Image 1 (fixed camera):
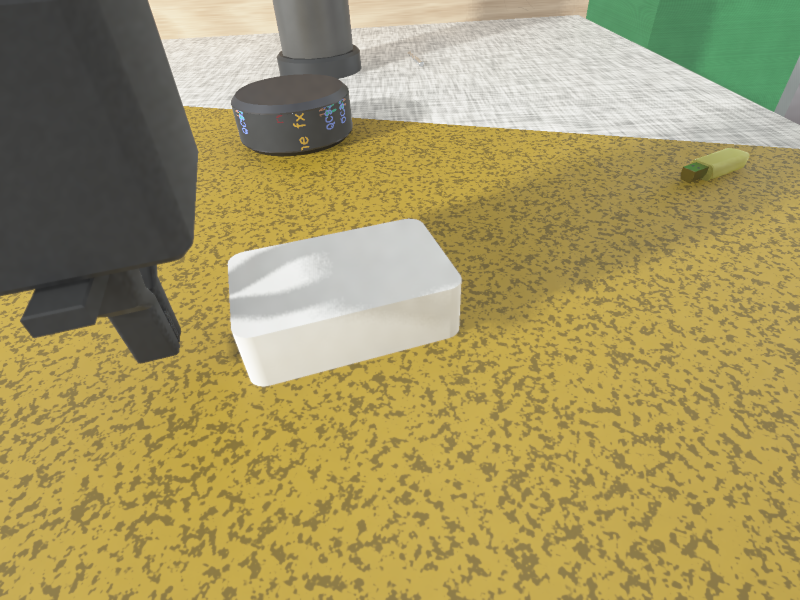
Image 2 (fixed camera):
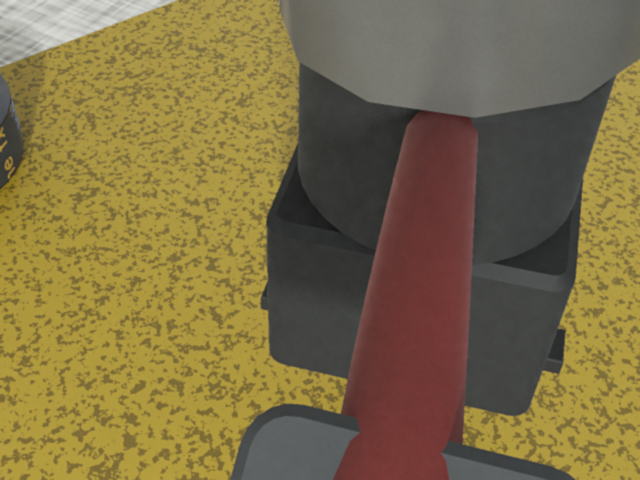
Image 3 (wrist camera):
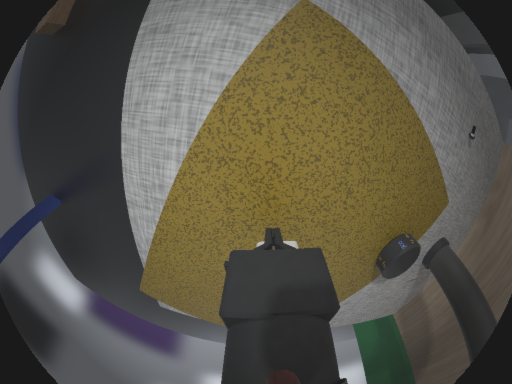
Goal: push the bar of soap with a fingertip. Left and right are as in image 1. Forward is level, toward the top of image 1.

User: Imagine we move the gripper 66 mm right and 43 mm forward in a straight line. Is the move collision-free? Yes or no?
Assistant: No
